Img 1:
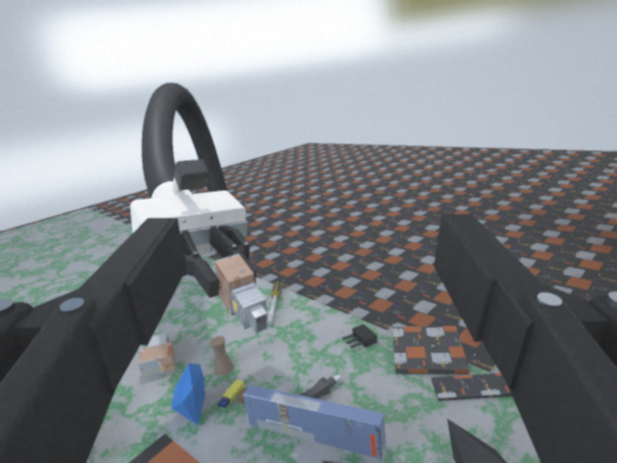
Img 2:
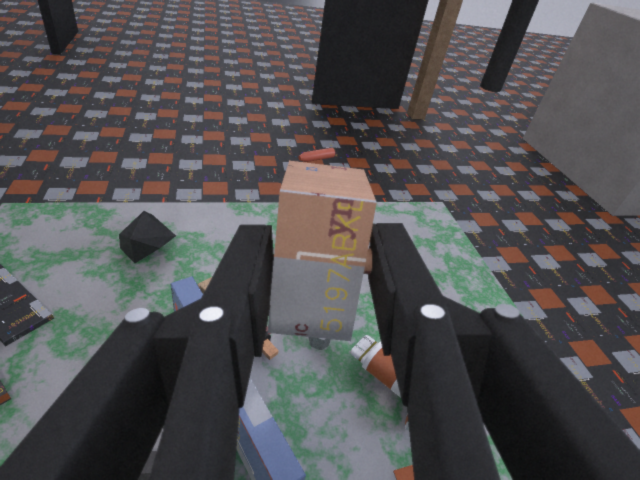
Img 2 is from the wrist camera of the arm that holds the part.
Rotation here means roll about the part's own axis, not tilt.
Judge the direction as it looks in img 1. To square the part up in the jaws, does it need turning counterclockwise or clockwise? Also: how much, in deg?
8° clockwise

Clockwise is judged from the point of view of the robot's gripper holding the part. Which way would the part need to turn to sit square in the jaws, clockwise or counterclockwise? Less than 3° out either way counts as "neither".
counterclockwise
